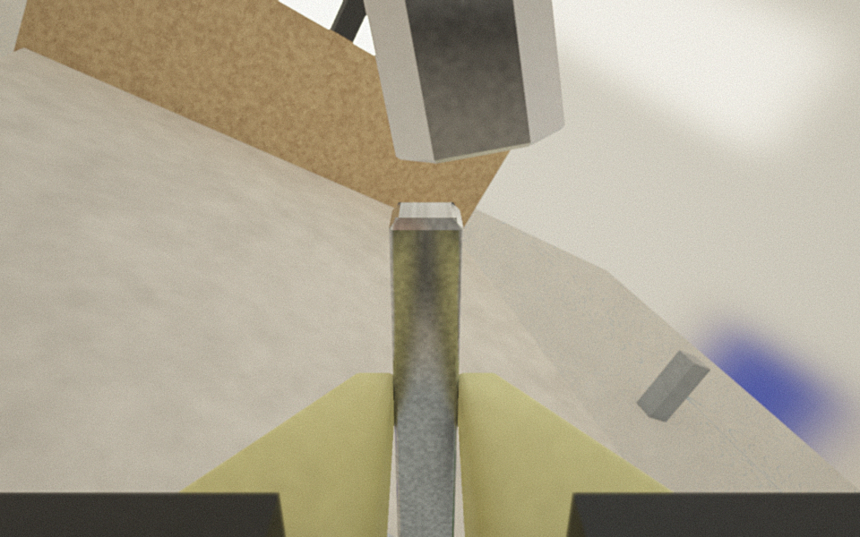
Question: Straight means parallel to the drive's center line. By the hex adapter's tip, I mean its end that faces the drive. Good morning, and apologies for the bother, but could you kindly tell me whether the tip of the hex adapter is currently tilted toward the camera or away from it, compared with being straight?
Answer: Toward

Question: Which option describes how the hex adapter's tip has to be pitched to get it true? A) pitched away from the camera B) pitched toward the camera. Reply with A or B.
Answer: A

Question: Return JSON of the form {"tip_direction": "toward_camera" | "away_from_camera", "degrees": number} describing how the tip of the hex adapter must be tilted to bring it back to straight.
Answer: {"tip_direction": "away_from_camera", "degrees": 2}

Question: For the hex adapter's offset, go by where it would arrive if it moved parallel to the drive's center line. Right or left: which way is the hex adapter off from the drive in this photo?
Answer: It's off to the right.

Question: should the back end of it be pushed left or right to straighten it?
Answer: right

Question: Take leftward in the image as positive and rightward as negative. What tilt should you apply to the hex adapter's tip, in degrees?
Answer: 11°

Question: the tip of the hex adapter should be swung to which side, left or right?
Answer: left
